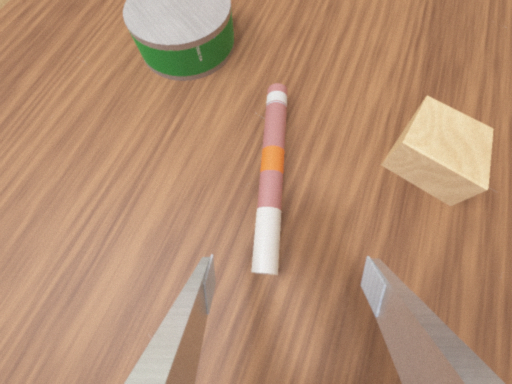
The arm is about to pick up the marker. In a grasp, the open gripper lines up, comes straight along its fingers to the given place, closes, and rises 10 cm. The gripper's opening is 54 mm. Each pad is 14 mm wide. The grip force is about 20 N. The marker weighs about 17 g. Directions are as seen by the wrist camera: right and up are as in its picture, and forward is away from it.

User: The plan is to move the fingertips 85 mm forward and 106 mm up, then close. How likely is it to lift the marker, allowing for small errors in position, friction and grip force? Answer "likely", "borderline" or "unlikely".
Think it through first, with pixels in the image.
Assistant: Open fingertips: [233, 81] and [311, 80]
Their height above the table: 32 mm
Way in: clear.
Between the pads: nothing. They close 16 mm short of it.
Answer: unlikely

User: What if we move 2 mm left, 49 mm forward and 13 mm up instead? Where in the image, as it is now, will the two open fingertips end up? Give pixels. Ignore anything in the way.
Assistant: [224, 219] and [321, 220]

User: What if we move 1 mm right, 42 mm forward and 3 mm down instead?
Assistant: [229, 251] and [332, 251]

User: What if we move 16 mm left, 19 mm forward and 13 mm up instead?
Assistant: [185, 226] and [308, 226]

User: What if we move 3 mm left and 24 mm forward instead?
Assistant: [216, 253] and [334, 254]

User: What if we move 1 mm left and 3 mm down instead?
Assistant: [212, 278] and [361, 280]

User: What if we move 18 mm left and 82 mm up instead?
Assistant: [165, 45] and [313, 43]

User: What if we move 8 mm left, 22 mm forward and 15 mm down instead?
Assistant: [204, 288] and [324, 289]
